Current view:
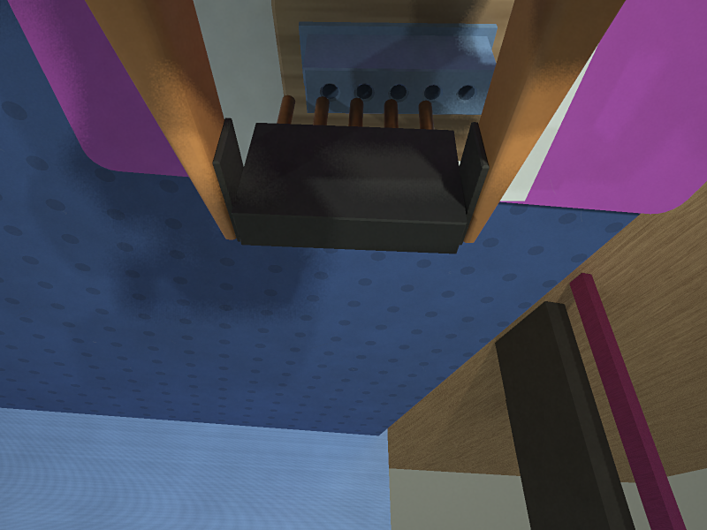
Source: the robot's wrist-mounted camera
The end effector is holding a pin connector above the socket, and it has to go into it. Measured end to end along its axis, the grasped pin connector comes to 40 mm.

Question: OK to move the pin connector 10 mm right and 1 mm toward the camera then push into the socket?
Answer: Yes. It's already straight, so go ahead.
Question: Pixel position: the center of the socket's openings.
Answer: [398, 93]
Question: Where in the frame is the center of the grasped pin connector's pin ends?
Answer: [356, 103]
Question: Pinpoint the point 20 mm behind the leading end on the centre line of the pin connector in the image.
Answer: [353, 161]
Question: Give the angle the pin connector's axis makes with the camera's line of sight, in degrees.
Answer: 34
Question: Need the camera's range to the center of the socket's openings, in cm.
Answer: 11.1 cm
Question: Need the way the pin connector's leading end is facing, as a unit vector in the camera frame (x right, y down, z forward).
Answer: [0.04, -0.81, 0.58]
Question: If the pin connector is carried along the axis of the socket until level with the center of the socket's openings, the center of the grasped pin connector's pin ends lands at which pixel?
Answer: [356, 98]
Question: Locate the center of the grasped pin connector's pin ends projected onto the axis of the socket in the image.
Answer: [398, 98]
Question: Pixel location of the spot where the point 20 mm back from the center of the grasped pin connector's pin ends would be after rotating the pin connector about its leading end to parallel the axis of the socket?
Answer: [356, 161]
